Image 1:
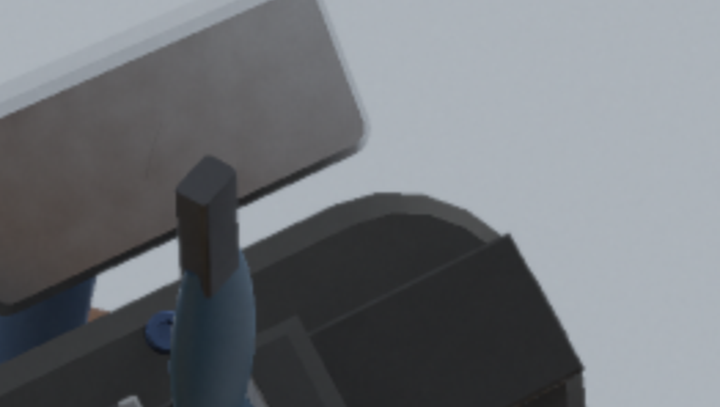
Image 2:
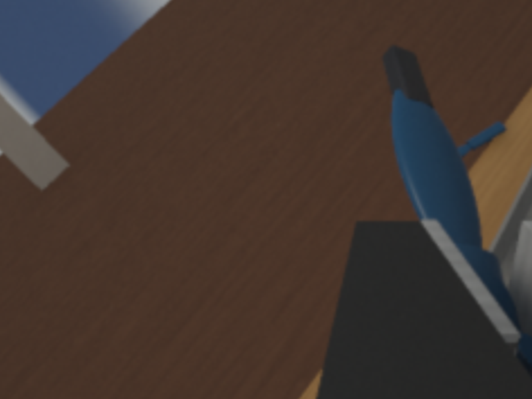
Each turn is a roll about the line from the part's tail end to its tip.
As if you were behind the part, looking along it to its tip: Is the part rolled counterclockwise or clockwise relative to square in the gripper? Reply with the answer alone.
Clockwise
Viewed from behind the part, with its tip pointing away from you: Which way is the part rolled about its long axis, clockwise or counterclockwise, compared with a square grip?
Clockwise
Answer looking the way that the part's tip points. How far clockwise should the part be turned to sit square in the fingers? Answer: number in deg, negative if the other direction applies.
-22
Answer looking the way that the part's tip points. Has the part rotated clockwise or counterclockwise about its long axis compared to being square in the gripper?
Clockwise
